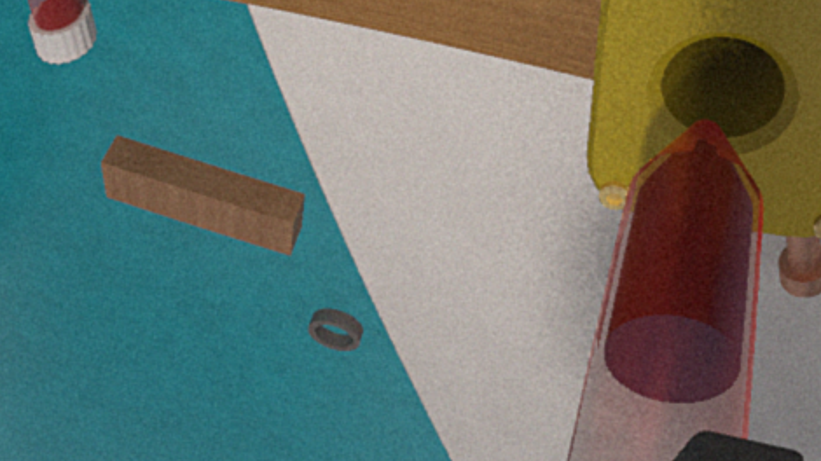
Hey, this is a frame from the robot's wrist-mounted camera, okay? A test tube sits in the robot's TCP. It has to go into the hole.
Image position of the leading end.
[705, 132]
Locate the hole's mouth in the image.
[722, 96]
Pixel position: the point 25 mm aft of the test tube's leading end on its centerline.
[687, 254]
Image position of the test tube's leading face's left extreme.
[690, 130]
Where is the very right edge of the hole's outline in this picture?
[785, 100]
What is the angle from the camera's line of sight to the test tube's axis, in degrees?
36.6
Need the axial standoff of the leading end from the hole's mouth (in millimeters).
10
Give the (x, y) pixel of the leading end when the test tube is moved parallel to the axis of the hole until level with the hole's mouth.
[708, 92]
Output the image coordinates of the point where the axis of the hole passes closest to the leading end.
[721, 137]
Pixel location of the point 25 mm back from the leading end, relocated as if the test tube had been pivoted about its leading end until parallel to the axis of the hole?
[697, 258]
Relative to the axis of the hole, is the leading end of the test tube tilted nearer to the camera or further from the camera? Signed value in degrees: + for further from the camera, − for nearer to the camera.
1.2
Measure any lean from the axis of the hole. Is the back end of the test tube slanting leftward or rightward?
It slants leftward.
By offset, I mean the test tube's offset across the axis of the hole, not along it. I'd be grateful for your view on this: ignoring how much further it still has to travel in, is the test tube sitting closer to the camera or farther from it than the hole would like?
closer
